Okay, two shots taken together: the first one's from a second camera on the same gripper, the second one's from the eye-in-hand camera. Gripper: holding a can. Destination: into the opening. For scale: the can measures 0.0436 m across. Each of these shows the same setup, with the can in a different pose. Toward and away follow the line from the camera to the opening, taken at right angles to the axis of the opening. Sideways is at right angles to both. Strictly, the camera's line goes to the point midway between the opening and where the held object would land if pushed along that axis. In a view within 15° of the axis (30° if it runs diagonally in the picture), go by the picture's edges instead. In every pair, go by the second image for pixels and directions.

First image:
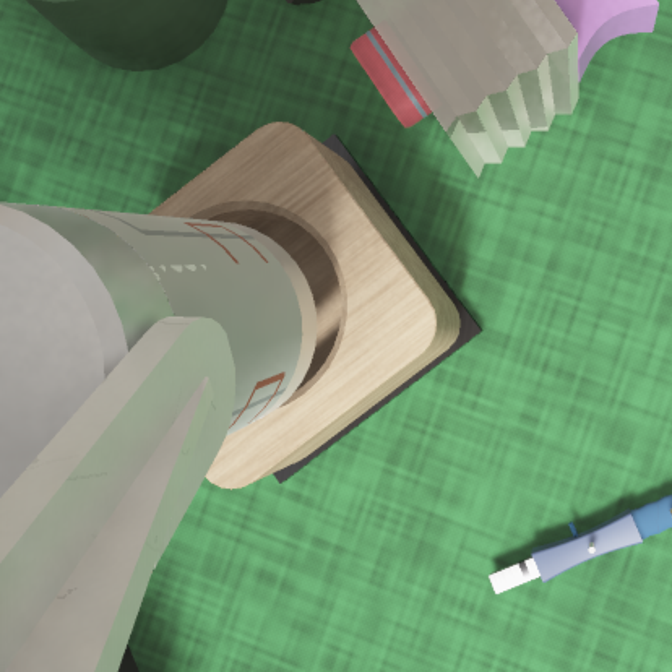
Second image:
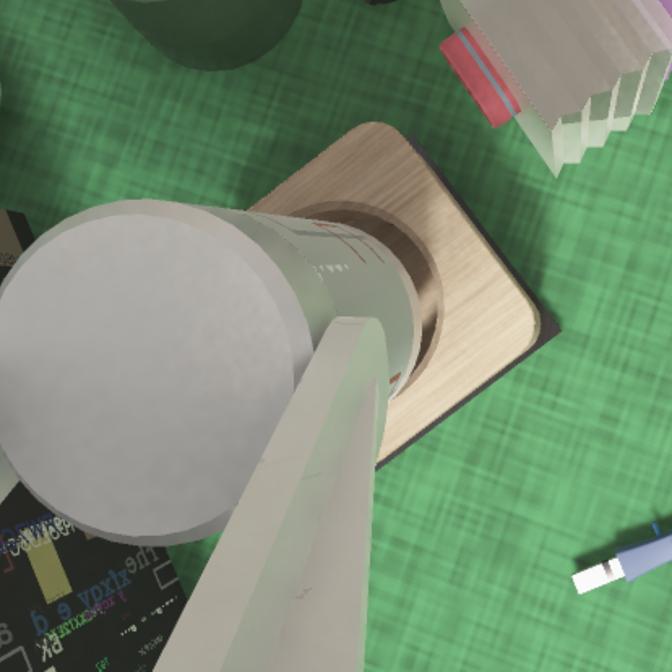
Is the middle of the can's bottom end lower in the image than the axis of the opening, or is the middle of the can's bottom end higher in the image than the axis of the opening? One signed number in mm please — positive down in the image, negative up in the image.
+4
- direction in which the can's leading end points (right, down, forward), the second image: [0.08, -0.04, 1.00]

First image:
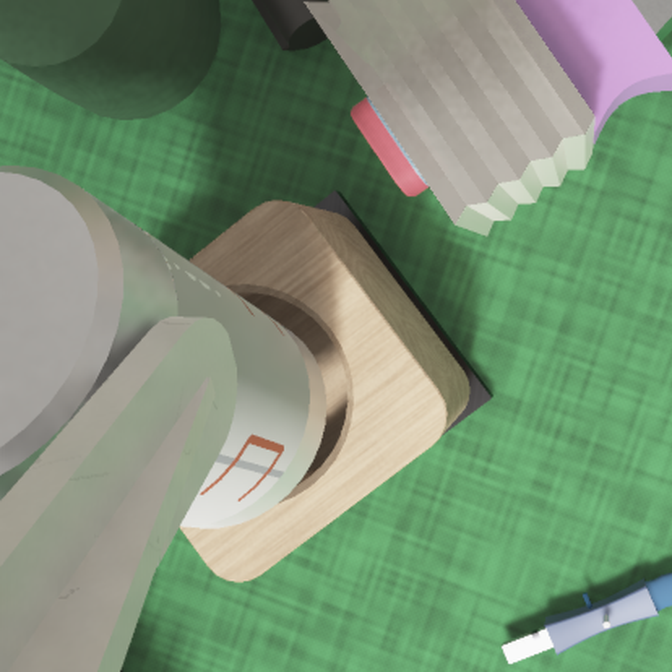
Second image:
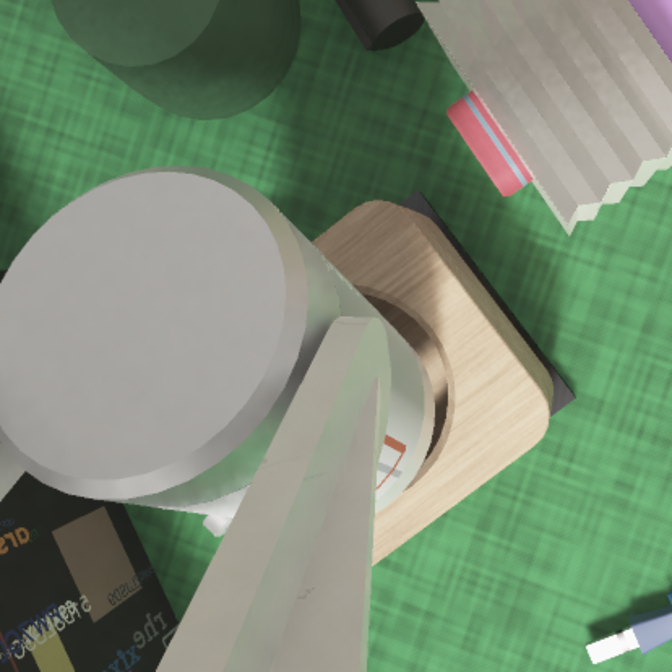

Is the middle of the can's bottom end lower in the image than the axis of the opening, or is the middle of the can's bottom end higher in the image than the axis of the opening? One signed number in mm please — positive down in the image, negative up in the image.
+3
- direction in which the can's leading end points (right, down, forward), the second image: [0.14, 0.34, 0.93]

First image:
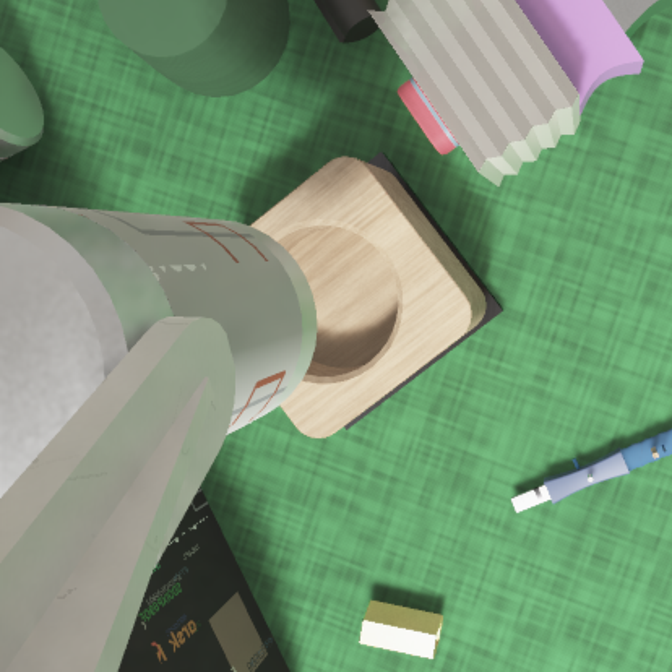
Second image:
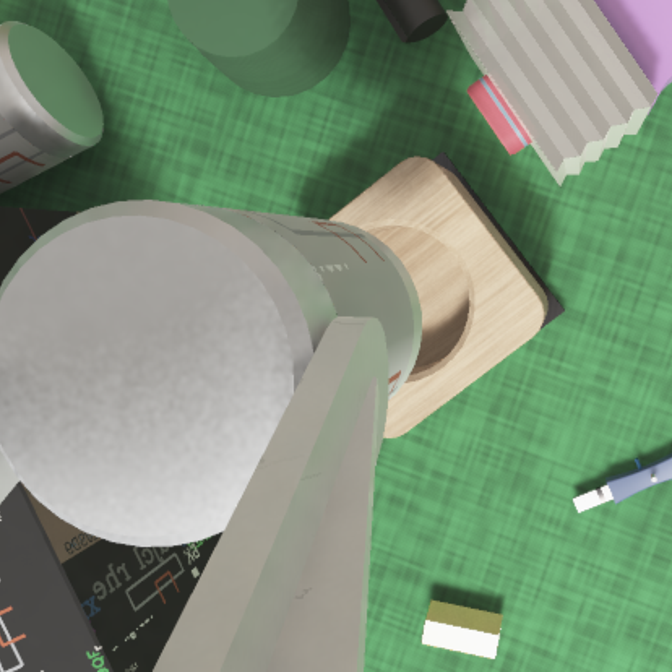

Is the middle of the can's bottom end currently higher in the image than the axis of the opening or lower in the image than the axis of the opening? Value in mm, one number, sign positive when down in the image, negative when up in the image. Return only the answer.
0

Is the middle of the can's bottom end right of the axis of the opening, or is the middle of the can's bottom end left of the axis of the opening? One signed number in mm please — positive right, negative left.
0

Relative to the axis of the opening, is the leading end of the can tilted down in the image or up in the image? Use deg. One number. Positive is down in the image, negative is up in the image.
0
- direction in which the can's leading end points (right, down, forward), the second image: [0.08, -0.04, 1.00]

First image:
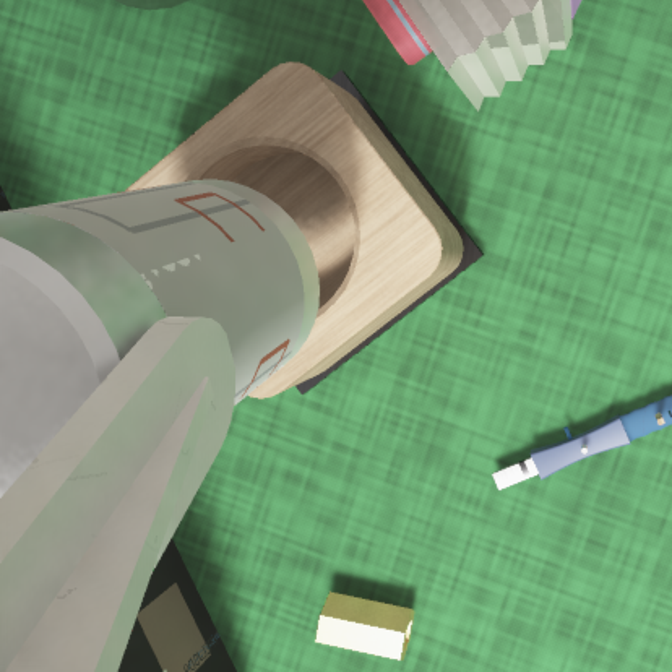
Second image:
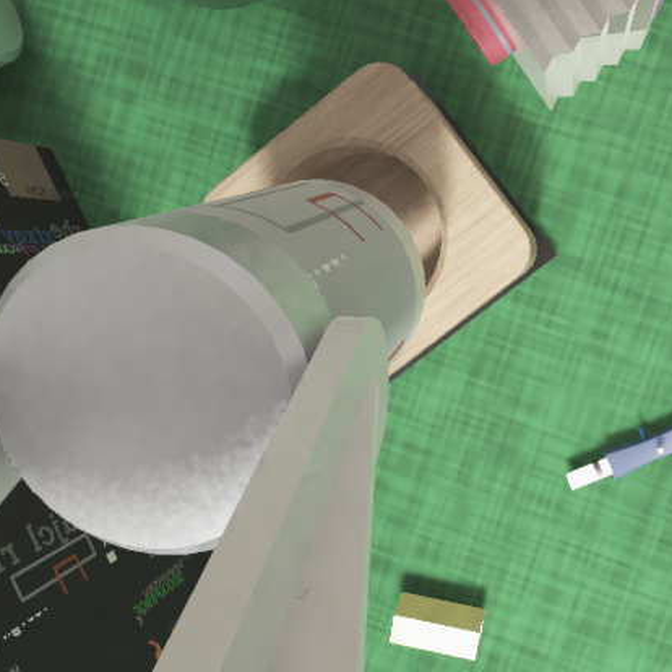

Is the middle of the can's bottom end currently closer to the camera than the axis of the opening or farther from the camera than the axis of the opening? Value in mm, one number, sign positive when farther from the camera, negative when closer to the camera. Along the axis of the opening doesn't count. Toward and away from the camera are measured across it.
-2

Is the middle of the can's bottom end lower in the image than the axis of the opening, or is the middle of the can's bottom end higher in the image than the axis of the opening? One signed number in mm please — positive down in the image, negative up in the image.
+10

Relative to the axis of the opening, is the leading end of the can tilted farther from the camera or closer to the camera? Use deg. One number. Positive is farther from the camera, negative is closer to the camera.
-1
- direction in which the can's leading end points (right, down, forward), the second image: [0.10, -0.21, 0.97]

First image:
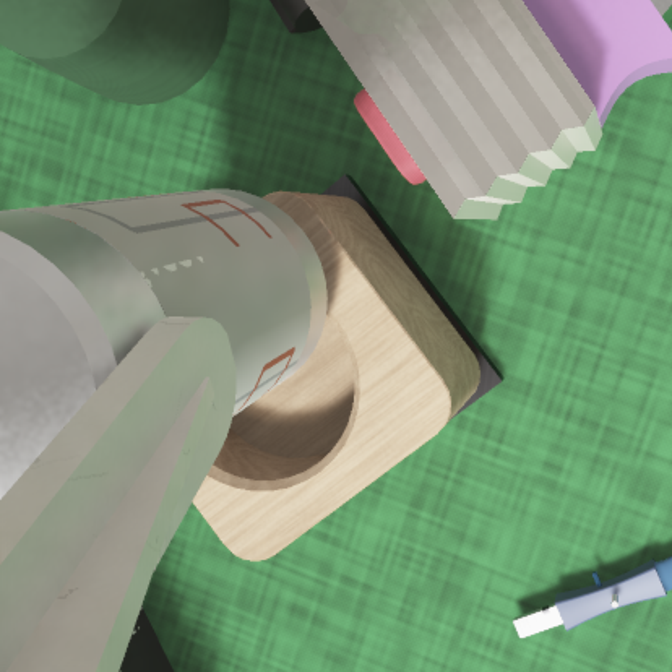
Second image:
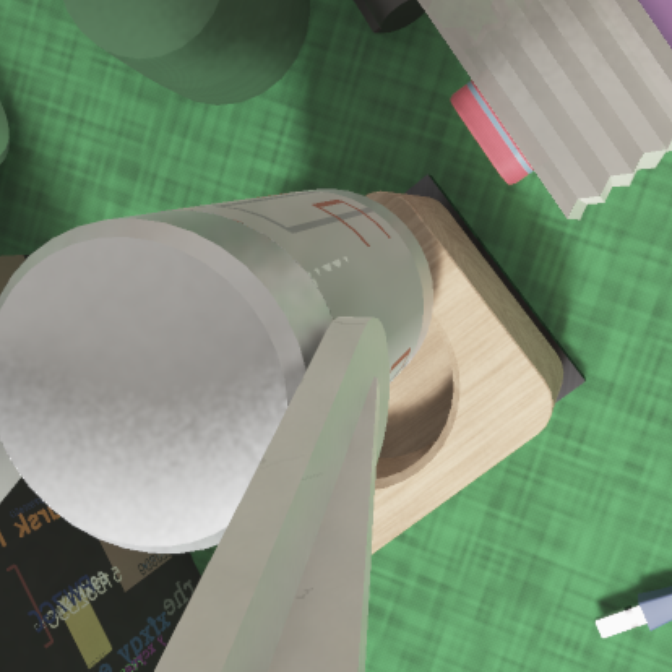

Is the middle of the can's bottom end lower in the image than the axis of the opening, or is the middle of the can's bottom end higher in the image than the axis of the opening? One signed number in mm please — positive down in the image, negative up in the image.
-20
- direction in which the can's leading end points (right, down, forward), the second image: [0.13, -0.17, 0.98]
